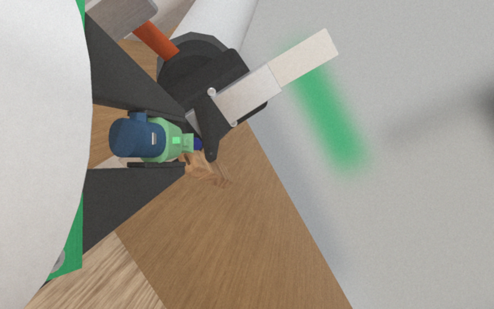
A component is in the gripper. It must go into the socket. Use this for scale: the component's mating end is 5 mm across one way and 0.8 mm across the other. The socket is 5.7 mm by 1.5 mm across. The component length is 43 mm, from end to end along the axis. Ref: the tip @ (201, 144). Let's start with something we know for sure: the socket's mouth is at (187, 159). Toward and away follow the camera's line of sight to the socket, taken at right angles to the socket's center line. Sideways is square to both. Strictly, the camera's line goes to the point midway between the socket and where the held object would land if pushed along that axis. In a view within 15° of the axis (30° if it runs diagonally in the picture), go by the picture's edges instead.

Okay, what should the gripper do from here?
Tilt the component's back end 14° up in the image, pivoting on its tip. Twist it 33° counterclockwise, as seen from its back end. Move the component 8.2 mm down in the image and 4.0 mm away from the camera. Then guide it straight in.

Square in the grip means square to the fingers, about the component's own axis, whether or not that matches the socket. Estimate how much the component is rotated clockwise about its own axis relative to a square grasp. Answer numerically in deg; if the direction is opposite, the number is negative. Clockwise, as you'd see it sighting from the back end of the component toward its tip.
0

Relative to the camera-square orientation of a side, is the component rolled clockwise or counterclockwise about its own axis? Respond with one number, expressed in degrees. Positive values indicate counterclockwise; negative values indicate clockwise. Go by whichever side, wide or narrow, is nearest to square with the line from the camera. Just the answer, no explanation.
5
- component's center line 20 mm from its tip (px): (172, 141)
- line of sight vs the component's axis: 31°
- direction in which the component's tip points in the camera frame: [0.38, 0.02, 0.92]
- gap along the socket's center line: 2.6 mm
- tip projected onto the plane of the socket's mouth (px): (204, 146)
